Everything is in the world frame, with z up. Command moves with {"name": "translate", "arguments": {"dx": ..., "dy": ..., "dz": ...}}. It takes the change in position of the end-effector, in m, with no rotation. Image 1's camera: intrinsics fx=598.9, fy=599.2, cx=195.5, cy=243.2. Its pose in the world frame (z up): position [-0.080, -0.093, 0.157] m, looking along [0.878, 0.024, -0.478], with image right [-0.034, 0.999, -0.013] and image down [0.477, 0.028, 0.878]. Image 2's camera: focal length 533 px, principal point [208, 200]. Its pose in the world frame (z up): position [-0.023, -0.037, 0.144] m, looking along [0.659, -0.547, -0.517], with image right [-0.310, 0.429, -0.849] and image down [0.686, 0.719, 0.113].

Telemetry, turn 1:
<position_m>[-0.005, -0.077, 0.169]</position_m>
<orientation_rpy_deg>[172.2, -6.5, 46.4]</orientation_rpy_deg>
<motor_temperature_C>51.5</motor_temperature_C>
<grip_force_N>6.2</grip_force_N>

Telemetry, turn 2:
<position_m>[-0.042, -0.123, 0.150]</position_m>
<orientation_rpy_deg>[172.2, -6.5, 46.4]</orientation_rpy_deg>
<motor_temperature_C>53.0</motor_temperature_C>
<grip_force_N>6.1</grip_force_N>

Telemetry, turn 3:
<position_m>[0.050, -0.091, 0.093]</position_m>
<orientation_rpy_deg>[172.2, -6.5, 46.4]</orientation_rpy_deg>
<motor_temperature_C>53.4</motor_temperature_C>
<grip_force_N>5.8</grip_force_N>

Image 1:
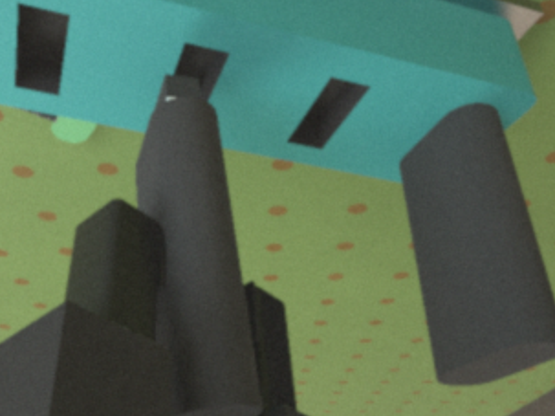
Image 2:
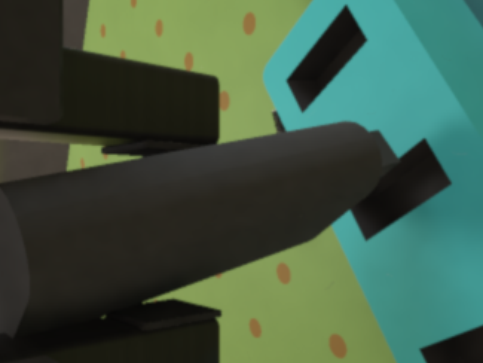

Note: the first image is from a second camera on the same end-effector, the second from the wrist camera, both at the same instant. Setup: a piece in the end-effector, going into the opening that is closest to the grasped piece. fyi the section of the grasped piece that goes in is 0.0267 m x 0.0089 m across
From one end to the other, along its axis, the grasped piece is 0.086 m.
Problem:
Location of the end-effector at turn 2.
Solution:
[-0.042, -0.123, 0.150]
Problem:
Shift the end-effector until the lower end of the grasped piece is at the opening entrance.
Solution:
{"name": "translate", "arguments": {"dx": 0.001, "dy": 0.006, "dz": -0.009}}
